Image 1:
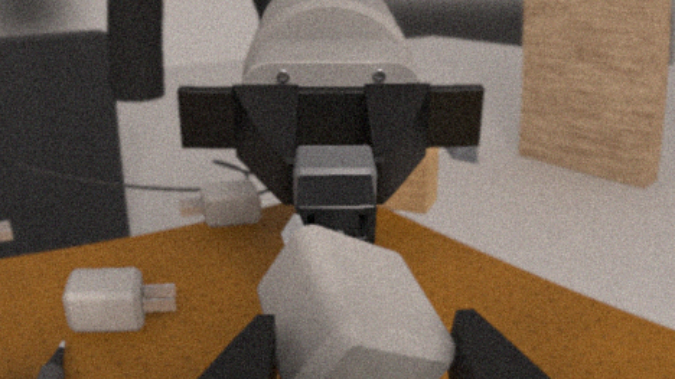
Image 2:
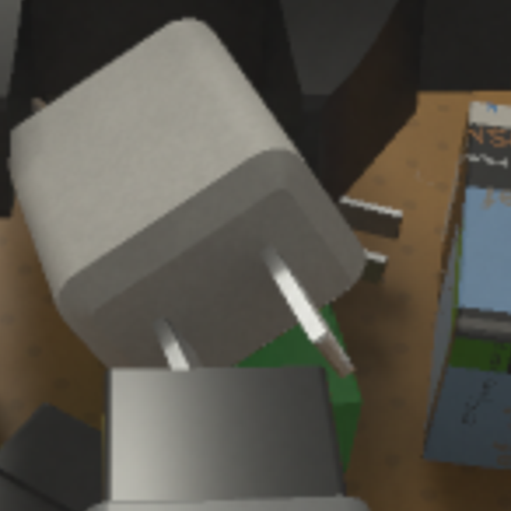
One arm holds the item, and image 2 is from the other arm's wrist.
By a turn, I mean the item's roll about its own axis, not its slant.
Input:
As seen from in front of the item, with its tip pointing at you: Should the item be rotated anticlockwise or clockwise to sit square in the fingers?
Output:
Clockwise
